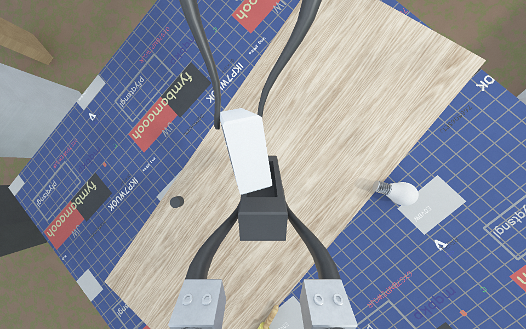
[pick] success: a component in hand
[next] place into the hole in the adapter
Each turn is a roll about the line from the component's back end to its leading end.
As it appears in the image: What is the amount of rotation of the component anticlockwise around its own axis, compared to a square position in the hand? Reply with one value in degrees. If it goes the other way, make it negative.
13.8
